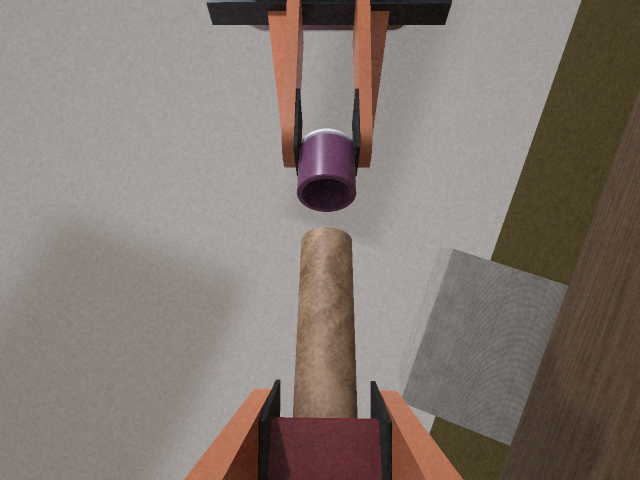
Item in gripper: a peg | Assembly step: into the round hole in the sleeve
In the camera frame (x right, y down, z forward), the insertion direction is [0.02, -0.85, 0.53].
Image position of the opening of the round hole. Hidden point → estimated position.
(326, 194)

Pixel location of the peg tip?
(326, 241)

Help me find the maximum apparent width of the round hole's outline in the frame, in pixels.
49 px

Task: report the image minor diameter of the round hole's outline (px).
31 px

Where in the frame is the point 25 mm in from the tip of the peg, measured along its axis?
(326, 307)

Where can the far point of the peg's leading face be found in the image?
(326, 254)

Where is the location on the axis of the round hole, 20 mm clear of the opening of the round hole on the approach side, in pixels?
(325, 239)

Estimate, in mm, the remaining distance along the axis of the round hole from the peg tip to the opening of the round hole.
20.8 mm

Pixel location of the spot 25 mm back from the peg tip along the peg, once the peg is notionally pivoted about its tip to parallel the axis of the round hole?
(325, 307)

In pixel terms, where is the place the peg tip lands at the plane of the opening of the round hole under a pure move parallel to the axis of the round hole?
(327, 195)

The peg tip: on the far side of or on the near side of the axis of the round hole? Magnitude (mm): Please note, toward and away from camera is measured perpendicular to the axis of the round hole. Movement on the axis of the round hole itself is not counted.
Far side, 0.1 mm

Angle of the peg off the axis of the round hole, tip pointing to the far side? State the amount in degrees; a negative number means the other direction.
0.0
